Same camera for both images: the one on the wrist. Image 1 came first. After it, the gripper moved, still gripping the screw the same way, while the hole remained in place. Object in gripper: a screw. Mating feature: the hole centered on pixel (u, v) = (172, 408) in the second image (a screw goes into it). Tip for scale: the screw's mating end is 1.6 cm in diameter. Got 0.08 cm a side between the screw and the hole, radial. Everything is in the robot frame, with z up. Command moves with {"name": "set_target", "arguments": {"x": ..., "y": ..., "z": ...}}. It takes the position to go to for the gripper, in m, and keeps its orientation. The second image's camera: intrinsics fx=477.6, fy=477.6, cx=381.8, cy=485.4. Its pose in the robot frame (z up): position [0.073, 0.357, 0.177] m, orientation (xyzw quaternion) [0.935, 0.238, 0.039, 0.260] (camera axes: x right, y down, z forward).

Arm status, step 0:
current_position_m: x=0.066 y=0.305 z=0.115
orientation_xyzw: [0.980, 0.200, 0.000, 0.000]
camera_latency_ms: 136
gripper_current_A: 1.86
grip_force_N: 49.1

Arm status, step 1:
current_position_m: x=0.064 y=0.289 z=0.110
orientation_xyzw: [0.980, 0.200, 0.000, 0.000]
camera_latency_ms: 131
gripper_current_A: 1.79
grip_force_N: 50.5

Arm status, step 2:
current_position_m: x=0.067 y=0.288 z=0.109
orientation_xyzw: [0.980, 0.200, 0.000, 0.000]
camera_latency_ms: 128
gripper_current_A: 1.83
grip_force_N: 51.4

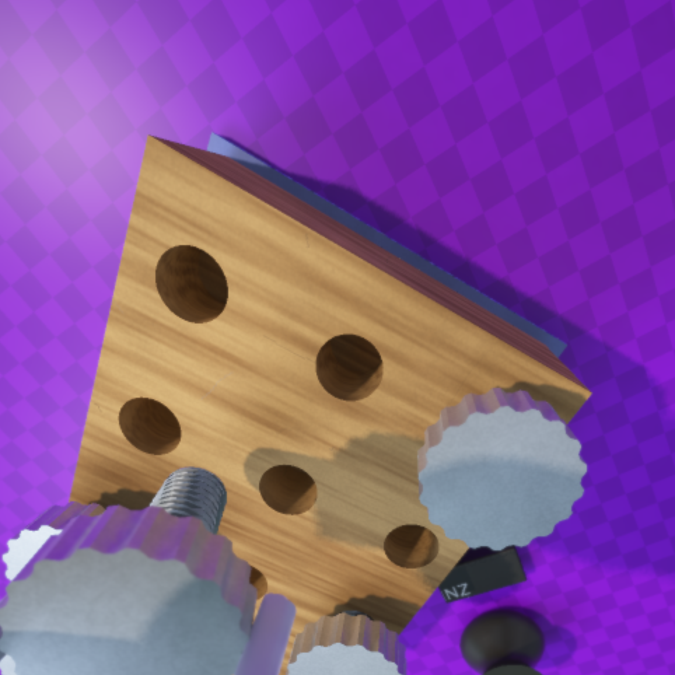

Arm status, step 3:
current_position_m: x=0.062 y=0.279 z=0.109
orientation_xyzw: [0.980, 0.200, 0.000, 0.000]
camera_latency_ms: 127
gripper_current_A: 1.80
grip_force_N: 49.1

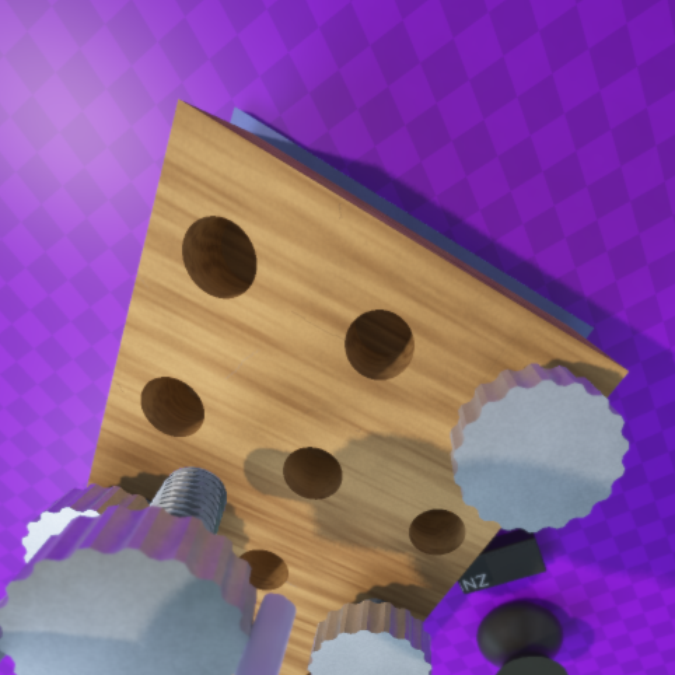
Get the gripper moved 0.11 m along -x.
{"name": "set_target", "arguments": {"x": -0.048, "y": 0.279, "z": 0.109}}
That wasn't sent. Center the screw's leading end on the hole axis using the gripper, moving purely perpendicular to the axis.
{"name": "set_target", "arguments": {"x": 0.045, "y": 0.288, "z": 0.109}}
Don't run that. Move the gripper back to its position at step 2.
{"name": "set_target", "arguments": {"x": 0.067, "y": 0.288, "z": 0.109}}
